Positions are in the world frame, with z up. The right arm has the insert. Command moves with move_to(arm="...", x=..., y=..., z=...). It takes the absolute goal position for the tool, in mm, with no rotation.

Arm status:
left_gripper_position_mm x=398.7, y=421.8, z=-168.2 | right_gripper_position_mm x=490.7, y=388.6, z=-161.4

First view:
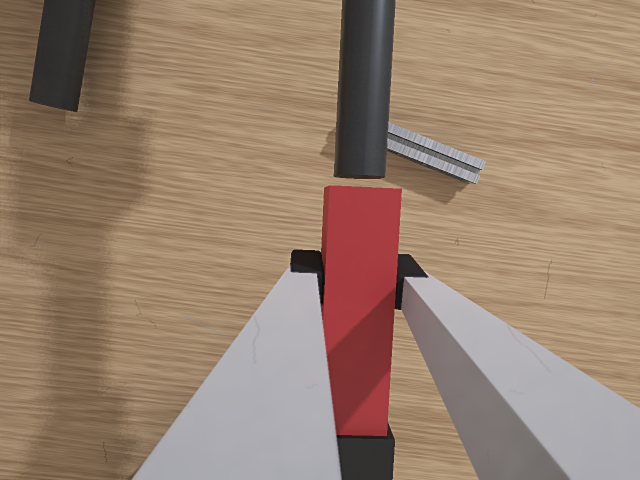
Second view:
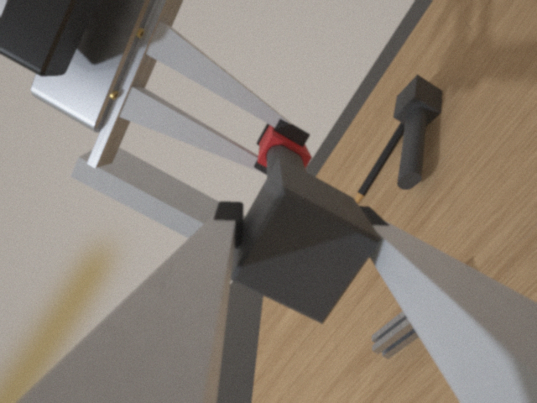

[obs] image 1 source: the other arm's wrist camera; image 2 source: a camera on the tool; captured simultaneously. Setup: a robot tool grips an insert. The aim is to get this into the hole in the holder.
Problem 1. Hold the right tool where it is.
move_to(arm="right", x=490.7, y=388.6, z=-161.4)
